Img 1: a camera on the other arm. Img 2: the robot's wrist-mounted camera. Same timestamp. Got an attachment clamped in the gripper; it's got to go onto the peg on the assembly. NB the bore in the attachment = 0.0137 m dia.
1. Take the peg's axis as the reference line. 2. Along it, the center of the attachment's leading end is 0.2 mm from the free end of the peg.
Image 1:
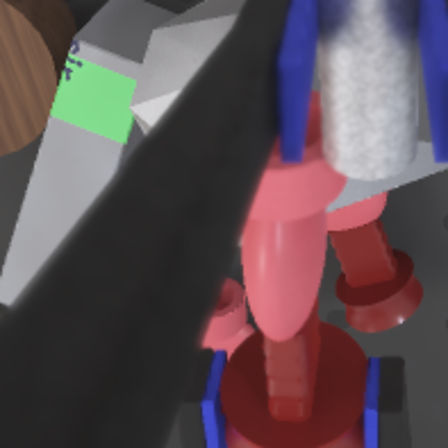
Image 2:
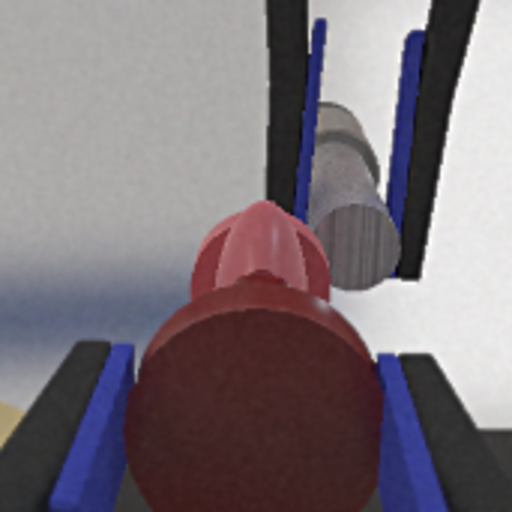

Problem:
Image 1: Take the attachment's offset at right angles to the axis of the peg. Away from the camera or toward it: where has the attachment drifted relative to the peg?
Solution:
Away from it

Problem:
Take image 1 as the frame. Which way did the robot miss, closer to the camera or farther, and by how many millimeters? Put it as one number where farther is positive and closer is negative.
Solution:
+6.2 mm

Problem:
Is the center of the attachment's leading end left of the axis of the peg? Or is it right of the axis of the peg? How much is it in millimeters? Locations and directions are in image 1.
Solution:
Left, 13.0 mm

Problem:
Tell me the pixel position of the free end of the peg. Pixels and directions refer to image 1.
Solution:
x=370, y=147

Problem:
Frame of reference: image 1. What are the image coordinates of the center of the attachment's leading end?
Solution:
x=278, y=125

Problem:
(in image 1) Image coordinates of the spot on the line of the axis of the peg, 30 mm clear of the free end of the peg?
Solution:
x=372, y=298

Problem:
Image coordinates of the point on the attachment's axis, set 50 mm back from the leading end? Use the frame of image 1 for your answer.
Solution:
x=294, y=358

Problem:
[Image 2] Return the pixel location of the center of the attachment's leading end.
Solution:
x=261, y=274

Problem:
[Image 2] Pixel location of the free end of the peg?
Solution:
x=355, y=248

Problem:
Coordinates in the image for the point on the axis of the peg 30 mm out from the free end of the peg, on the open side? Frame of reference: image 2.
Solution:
x=371, y=302

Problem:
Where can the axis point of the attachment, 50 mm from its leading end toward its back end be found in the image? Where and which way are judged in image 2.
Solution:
x=258, y=385

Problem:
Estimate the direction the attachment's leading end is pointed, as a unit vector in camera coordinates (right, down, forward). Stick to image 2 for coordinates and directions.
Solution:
[0.00, -0.28, 0.96]

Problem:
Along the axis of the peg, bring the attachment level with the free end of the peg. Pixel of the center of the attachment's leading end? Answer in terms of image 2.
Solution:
x=261, y=274

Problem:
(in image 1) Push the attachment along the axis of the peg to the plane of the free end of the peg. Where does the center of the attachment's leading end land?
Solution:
x=278, y=124

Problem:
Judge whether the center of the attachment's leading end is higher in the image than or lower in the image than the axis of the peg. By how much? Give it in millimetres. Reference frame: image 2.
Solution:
Lower, 3.9 mm
